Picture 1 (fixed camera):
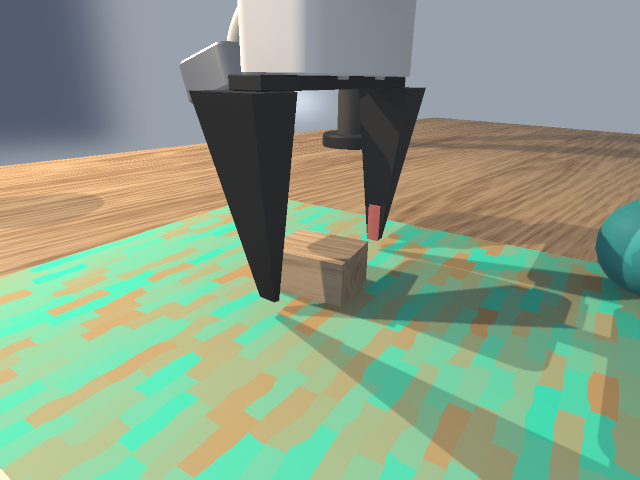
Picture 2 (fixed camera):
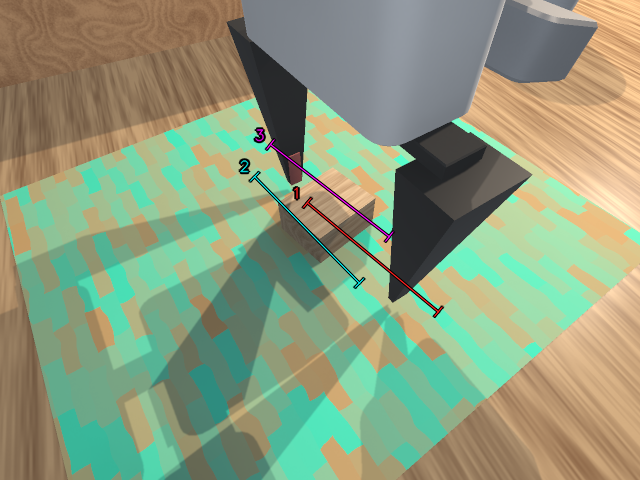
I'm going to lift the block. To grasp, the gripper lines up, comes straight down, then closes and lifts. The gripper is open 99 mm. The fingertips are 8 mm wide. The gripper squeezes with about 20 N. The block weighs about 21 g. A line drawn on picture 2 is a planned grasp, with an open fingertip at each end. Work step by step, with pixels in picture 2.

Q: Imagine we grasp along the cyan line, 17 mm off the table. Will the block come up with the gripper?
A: Open fingertips: [254, 176] and [359, 282]
Way in: clear.
The fingers overlap it by 6 mm from their tips.
Width at the pads: 35 mm
Once gripped, the pads press on it head-on.
Weight: about 21 g
Center of mass: [326, 213], 20 mm horizontally from the middle of where it's gripped
The pads can hold that.
Answer: Yes
